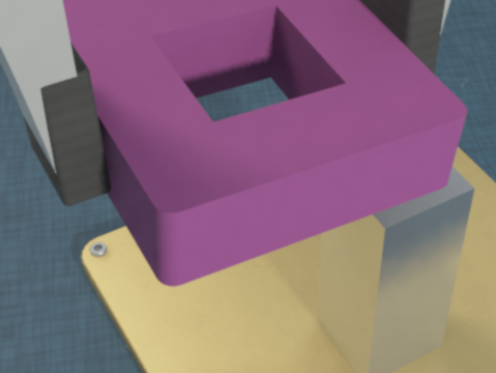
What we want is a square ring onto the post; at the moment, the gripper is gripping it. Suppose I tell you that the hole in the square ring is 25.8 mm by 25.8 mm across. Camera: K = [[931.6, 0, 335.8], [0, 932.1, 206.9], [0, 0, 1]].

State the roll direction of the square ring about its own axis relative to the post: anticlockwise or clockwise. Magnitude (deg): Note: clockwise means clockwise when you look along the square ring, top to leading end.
1° clockwise
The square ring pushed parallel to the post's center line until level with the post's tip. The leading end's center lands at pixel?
[246, 219]
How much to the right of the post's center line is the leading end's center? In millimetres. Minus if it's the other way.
-32.4
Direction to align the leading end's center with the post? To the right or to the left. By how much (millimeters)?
32.4 mm right
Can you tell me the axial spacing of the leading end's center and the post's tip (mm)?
24.3
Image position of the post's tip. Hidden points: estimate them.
[398, 174]
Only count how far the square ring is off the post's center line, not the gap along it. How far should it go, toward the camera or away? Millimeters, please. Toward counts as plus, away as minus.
-16.0 mm
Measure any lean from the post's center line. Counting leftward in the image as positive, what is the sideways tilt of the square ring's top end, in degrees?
-4°
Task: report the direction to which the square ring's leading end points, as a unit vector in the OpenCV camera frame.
[-0.11, 0.69, 0.71]
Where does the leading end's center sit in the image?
[243, 132]
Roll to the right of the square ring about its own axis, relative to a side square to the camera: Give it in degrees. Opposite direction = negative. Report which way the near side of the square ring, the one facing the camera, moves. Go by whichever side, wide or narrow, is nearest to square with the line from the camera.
29
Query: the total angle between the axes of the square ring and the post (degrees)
4
